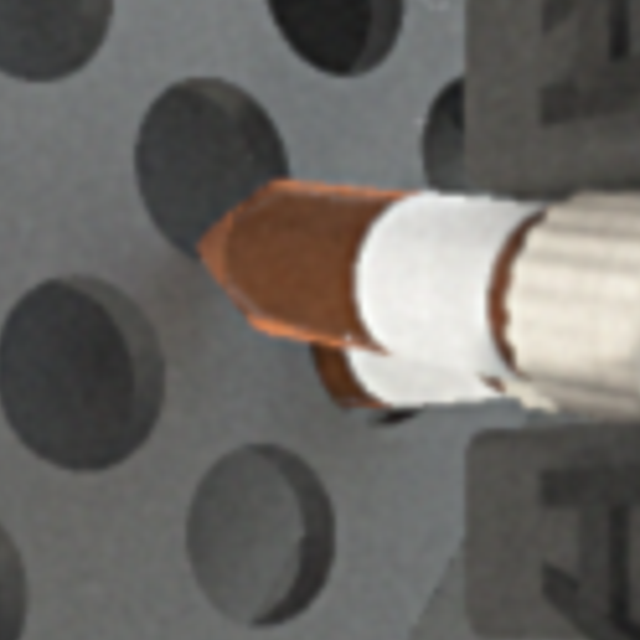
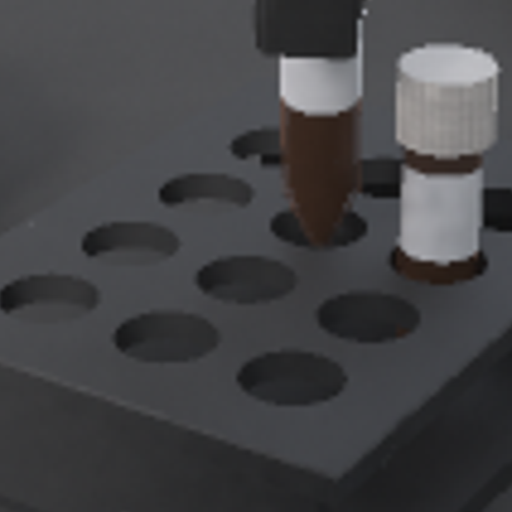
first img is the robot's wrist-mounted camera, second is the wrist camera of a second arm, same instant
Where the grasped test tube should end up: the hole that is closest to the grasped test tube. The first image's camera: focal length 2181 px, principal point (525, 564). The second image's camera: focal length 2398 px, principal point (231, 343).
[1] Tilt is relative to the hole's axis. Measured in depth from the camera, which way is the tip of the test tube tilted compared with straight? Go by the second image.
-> Away from the camera
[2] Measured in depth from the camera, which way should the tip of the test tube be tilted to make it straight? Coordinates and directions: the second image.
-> Toward the camera
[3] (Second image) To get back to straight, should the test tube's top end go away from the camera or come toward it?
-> Away
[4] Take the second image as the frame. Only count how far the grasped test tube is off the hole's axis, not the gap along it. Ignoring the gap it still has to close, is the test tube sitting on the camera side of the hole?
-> Yes
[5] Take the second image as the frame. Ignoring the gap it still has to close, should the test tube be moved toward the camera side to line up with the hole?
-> No
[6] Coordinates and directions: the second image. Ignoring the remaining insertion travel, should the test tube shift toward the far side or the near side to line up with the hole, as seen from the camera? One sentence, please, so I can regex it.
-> It should shift toward the far side.
